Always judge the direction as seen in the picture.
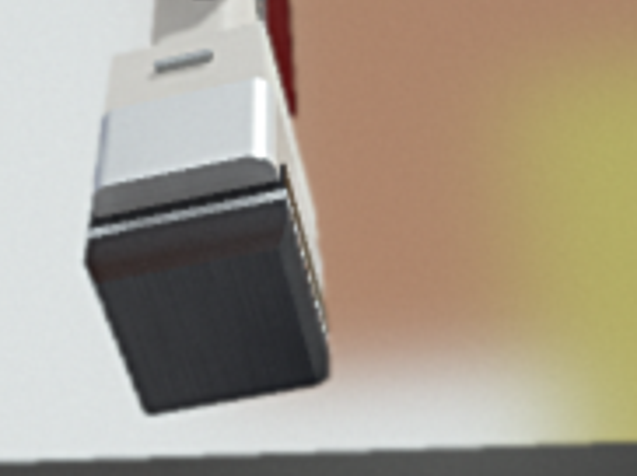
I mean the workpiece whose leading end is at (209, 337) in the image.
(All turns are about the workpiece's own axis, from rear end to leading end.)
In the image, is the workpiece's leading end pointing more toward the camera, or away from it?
toward
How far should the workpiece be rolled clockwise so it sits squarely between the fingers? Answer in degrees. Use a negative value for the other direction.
9.7
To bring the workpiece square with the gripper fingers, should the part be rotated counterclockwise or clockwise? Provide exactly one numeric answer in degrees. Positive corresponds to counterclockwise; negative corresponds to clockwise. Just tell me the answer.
-9.7
